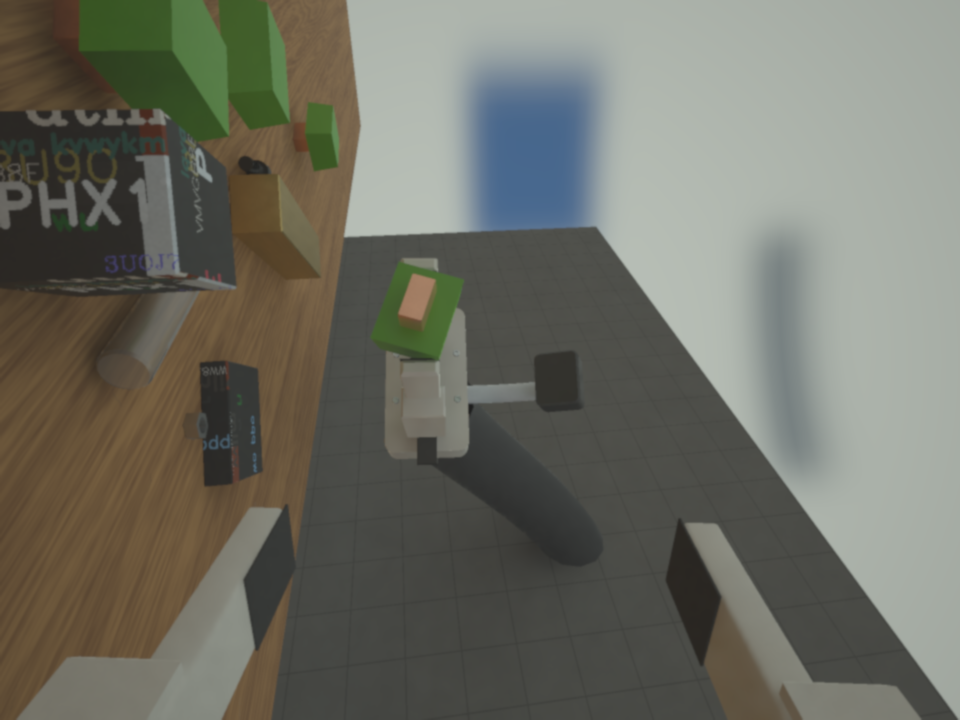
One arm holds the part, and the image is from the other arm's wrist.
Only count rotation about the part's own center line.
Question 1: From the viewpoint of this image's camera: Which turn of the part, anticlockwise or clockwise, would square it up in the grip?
anticlockwise

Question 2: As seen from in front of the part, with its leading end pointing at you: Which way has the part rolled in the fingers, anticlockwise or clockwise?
clockwise
